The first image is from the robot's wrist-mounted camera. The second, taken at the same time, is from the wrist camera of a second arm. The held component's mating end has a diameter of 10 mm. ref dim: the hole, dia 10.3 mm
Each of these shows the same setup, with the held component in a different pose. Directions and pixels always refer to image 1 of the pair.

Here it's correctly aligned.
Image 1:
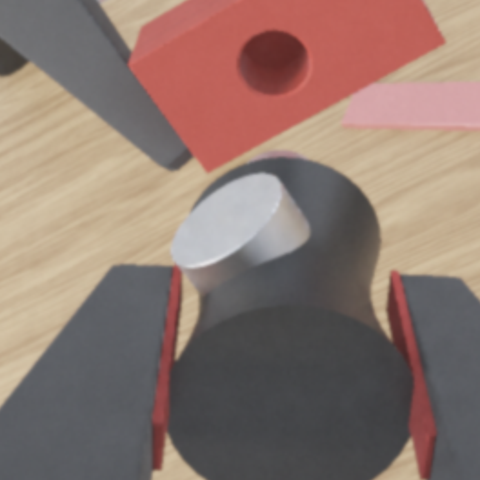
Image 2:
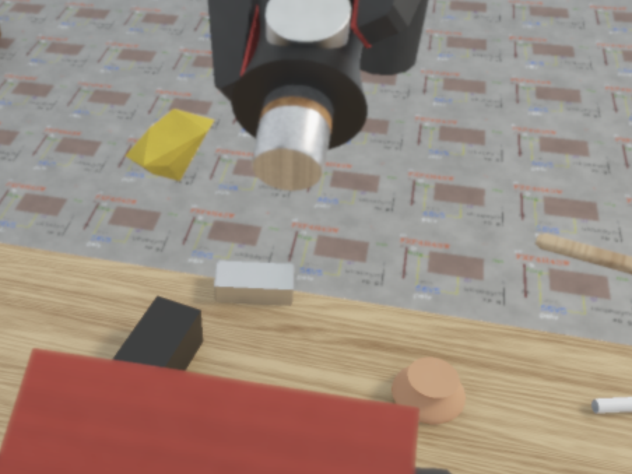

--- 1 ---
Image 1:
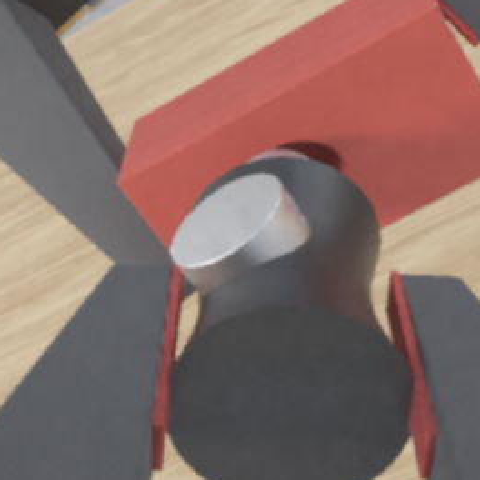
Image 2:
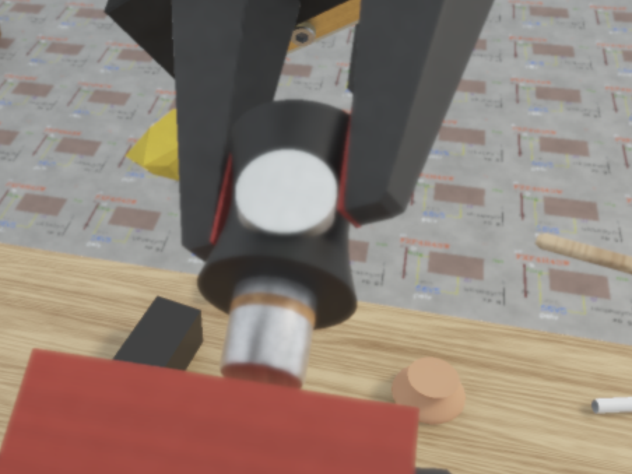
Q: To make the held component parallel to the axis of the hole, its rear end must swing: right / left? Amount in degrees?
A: 0°
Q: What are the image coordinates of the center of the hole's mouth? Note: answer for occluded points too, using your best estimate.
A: (303, 182)
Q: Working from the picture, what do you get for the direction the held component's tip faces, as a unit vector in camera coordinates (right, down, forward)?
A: [0.01, -0.37, 0.93]
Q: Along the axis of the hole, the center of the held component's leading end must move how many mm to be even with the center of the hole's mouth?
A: 3.5 mm

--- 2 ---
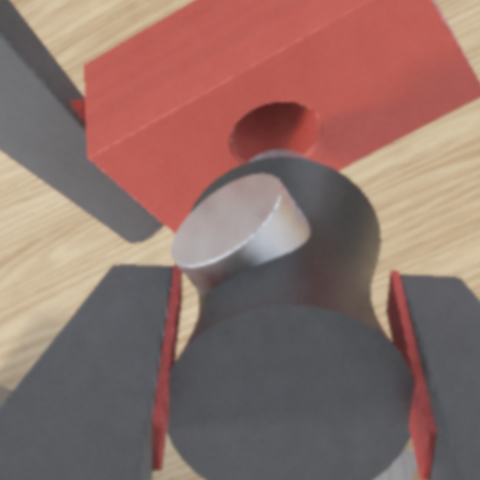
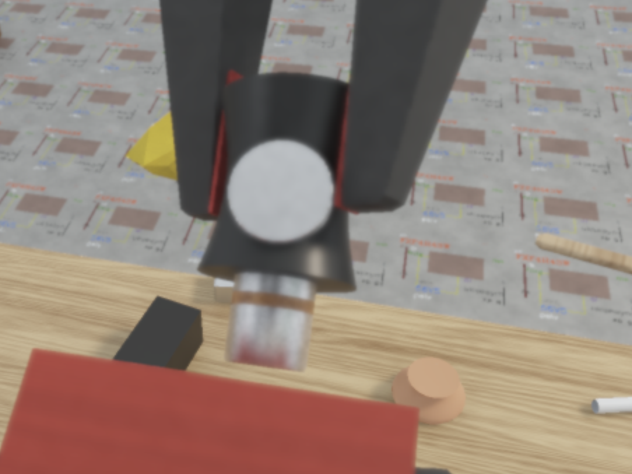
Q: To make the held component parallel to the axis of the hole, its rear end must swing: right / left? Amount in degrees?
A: 6° right
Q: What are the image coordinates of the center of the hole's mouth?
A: (276, 137)
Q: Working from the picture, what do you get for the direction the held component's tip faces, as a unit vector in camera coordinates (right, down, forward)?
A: [0.01, -0.37, 0.93]
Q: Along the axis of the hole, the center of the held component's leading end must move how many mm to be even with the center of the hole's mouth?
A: 6.2 mm

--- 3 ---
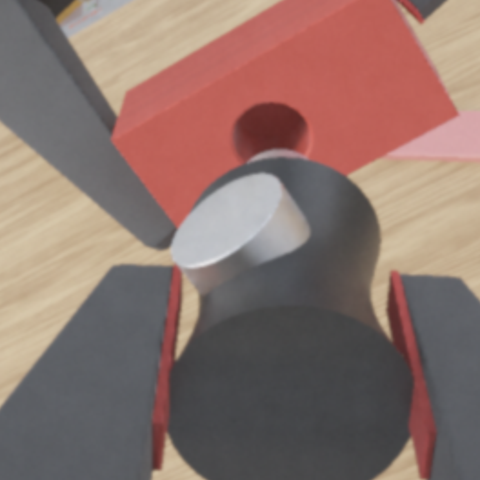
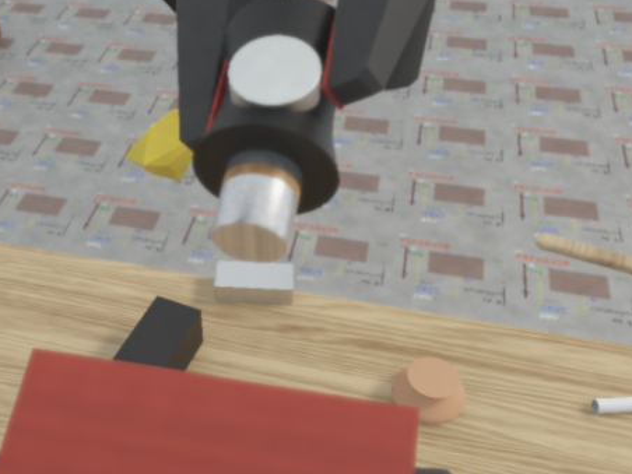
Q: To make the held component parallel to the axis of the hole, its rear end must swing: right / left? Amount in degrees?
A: 1° right
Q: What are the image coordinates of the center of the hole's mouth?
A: (271, 138)
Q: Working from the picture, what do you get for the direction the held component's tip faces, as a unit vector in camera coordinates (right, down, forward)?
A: [0.01, -0.37, 0.93]
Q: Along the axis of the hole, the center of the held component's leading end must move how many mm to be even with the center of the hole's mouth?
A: 20.5 mm
